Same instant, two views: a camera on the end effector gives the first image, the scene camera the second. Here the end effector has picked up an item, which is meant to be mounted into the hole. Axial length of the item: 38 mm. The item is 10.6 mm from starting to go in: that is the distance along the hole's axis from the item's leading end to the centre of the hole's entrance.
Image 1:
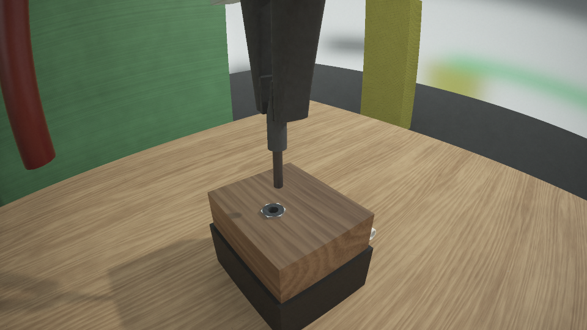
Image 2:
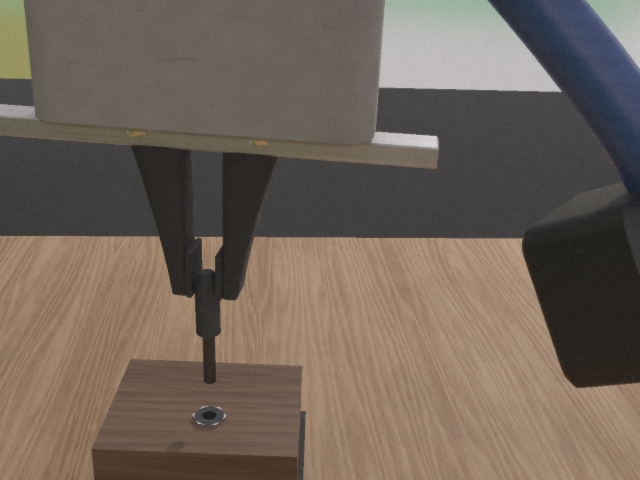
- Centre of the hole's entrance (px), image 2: (209, 415)
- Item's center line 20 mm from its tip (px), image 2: (208, 326)
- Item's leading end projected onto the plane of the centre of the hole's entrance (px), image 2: (210, 409)
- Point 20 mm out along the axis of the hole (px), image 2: (208, 362)
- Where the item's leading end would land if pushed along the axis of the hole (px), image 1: (279, 207)

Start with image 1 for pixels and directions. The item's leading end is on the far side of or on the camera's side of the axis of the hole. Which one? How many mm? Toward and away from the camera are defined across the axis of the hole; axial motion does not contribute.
1.8 mm to the far side

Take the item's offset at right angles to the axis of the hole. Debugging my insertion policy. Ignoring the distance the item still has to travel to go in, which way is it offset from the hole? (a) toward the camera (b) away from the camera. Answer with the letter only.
b
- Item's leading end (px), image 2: (210, 381)
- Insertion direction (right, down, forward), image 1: [0.01, 0.88, 0.48]
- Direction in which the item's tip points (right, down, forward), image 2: [-0.02, 0.93, 0.37]
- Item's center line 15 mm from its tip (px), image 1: (277, 154)
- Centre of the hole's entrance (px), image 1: (273, 209)
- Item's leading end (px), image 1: (278, 187)
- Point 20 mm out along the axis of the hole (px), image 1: (271, 170)
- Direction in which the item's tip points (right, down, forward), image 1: [0.00, 0.89, 0.45]
